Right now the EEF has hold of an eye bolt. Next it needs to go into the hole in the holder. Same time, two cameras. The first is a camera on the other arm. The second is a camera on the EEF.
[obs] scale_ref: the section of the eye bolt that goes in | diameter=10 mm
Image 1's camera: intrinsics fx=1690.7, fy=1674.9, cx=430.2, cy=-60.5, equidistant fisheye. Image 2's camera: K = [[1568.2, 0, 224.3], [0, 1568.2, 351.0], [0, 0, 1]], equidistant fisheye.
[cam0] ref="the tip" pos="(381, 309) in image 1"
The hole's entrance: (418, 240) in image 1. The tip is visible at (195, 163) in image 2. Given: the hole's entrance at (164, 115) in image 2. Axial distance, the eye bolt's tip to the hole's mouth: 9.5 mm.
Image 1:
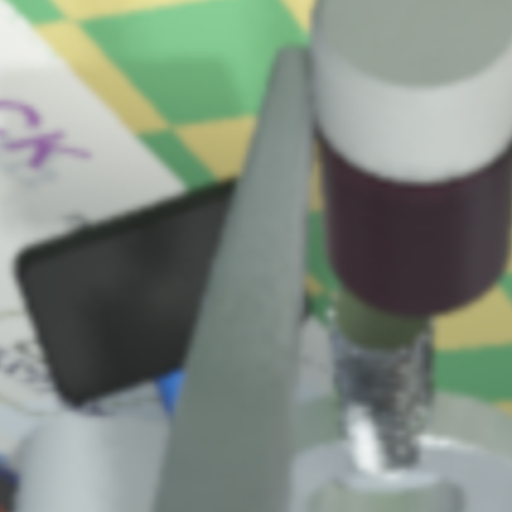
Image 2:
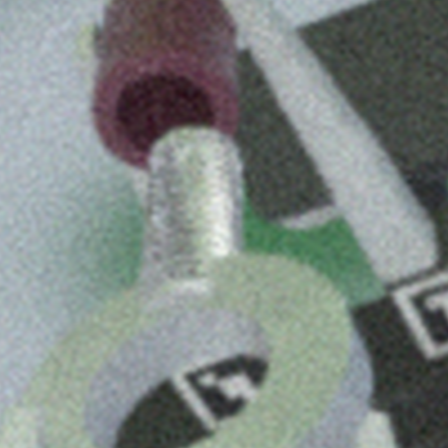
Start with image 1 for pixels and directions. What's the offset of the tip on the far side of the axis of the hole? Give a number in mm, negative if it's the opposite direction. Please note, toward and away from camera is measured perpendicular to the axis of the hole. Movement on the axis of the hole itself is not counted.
-1.4
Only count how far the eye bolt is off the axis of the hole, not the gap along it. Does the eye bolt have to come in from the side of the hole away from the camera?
No
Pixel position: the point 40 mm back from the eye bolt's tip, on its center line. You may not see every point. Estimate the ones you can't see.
(386, 491)
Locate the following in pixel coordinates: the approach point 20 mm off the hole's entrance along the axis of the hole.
(417, 352)
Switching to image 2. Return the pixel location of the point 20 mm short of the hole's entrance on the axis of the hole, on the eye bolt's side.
(158, 223)
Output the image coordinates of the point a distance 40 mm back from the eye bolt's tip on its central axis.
(188, 426)
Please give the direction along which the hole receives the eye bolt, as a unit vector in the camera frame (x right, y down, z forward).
[0.00, -0.66, 0.75]
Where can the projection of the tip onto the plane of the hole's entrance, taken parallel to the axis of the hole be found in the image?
(196, 115)
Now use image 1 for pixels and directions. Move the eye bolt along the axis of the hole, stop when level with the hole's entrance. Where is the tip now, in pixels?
(380, 253)
